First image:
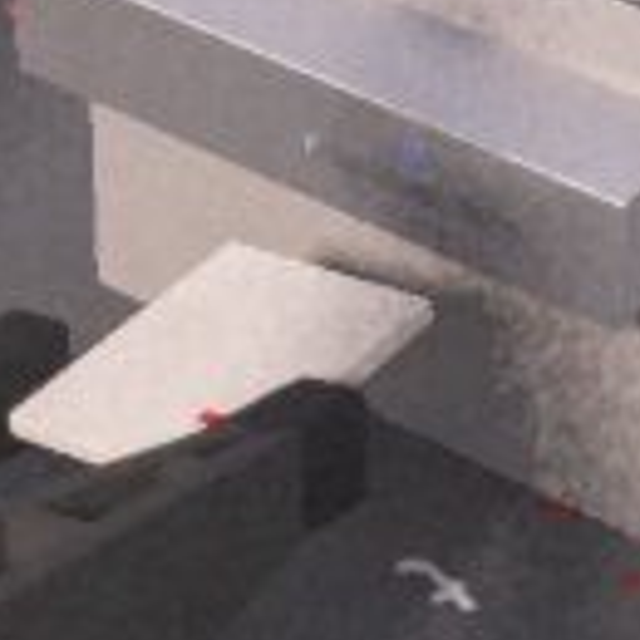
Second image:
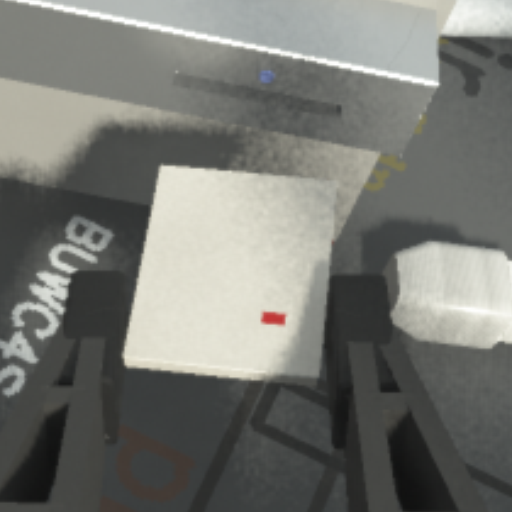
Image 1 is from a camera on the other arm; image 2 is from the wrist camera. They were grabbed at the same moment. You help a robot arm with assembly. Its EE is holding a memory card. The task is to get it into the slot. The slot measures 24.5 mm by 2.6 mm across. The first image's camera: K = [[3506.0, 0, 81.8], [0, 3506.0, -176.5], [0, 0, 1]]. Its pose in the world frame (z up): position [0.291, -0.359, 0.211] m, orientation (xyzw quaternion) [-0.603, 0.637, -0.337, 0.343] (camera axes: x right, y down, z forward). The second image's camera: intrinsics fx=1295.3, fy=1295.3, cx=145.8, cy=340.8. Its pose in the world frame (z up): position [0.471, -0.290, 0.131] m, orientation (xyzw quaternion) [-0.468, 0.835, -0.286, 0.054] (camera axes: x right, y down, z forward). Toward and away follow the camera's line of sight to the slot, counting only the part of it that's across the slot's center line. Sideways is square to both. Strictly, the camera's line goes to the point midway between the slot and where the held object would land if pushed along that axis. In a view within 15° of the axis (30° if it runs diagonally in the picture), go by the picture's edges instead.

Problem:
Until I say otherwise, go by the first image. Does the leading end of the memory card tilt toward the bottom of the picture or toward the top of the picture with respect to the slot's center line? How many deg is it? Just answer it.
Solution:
down, 3°
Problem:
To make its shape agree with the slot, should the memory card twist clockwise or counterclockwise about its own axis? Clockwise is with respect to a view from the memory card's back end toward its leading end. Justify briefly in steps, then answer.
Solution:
Across its leading end, its midline runs from (329, 269) to (332, 288)
Matched to the slot, that would run from (331, 269) to (330, 287)
So it's rolled about 13° counterclockwise
So: clockwise
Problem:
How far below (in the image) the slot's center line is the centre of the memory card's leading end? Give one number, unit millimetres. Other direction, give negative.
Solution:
+1.1
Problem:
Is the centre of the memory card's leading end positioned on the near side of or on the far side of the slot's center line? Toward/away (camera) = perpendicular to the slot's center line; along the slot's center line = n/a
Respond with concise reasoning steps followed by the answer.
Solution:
The first image: leading end at (331, 278), slot at (409, 188)
The second image: leading end at (248, 176), slot at (259, 95)
Let g be the gap along the axis, d the offset away from the first image's camera, and s the offset downward in the first image
s ≈ 1.1 mm
In the first image it looks 11.1 mm out along the axis: 0.75 g + 0.66 d = 11.1
In the second image it looks -0.7 mm across the axis (right is positive): -0.71 d + 0.7 s = -0.7
Solving: g = 13.0 mm, d = 2.1 mm
So: far side
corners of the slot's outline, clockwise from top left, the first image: (304, 132), (520, 225), (519, 247), (304, 153)
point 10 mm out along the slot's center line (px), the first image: (351, 243)
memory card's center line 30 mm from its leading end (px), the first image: (121, 448)
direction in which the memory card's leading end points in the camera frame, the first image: [0.66, -0.42, 0.63]
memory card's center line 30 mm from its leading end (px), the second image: (221, 359)
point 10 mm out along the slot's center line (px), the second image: (255, 149)
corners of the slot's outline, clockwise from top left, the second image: (175, 72), (346, 106), (340, 118), (171, 85)
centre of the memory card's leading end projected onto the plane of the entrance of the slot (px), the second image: (253, 107)
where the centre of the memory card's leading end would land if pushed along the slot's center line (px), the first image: (407, 207)
